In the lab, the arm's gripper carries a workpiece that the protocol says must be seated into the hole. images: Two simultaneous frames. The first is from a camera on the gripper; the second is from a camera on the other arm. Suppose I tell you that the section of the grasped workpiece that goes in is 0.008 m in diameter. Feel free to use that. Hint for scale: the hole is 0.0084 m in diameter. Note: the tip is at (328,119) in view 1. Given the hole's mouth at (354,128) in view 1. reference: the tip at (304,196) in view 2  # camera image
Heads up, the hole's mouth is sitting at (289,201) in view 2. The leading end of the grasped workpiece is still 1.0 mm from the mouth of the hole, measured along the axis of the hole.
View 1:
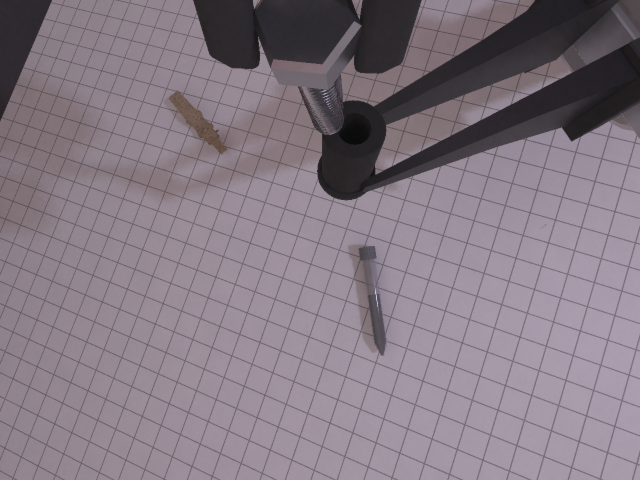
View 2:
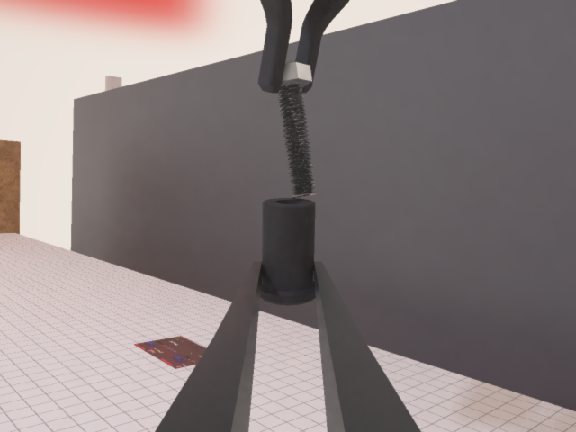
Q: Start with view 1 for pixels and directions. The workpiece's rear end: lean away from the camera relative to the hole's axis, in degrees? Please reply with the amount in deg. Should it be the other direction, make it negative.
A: -14
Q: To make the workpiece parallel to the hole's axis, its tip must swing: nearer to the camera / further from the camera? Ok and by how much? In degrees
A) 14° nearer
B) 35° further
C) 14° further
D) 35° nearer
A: A
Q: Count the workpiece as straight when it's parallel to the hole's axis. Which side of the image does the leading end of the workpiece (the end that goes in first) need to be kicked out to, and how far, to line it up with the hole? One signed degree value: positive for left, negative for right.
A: 4°
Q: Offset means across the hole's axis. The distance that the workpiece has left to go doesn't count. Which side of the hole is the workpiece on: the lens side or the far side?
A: the far side
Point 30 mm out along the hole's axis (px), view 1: (373,30)
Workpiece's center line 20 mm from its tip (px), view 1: (320,84)
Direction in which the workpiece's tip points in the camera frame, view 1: [0.10, -0.07, 0.99]
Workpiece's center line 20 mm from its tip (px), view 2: (295,132)
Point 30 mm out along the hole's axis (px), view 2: (290,99)
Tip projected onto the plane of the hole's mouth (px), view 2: (304,199)
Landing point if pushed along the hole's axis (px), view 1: (328,121)
